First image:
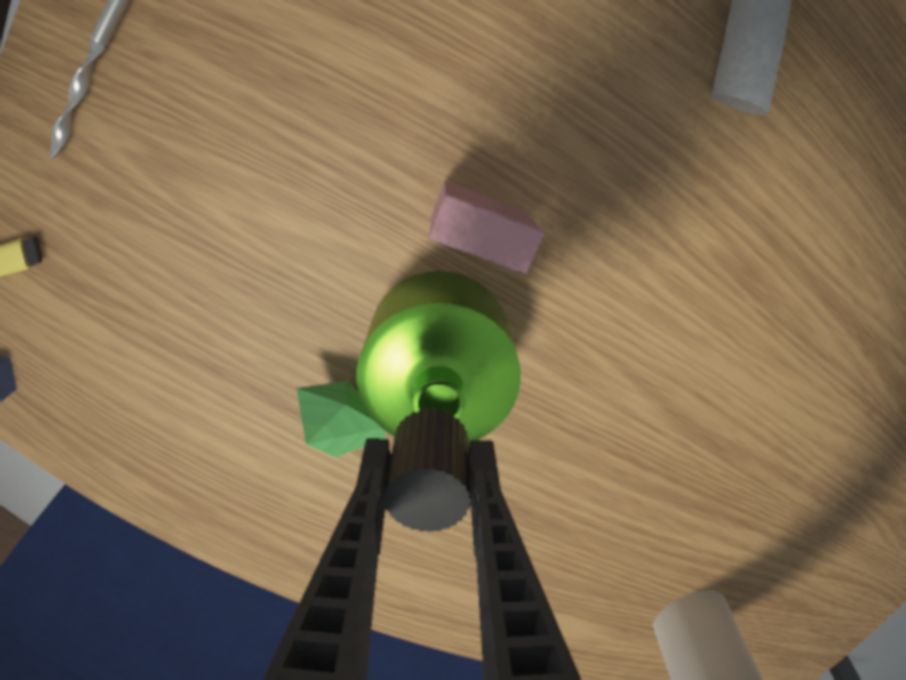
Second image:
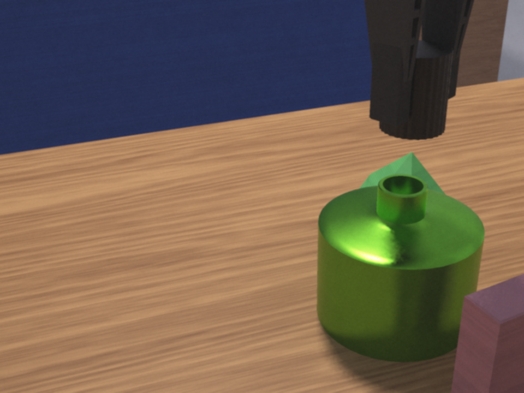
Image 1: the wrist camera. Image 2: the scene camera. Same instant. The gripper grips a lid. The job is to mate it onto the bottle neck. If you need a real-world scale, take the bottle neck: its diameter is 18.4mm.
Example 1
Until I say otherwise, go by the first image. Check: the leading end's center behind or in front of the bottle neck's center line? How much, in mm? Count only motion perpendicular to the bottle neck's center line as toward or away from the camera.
0.3 mm in front
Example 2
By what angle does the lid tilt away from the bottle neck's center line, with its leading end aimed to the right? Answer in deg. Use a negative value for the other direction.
2
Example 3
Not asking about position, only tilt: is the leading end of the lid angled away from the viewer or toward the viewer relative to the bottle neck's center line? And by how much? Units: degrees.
1° toward
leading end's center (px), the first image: (431, 439)
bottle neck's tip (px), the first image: (438, 404)
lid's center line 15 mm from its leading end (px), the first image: (429, 469)
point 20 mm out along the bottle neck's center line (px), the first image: (438, 436)
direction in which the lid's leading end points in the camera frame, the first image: [0.01, -0.42, 0.91]
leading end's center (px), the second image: (411, 127)
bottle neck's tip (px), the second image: (403, 184)
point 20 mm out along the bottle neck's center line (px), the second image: (406, 135)
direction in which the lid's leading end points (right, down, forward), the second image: [0.02, 0.89, 0.45]
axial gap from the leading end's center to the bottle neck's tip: 22.4 mm
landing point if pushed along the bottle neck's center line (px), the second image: (407, 183)
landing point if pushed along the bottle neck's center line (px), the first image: (432, 403)
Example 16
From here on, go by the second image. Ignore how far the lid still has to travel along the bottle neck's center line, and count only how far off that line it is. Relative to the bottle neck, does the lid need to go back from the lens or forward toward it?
Forward toward the lens, 1.7 mm.
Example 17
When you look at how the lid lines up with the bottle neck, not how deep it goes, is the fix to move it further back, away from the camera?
No
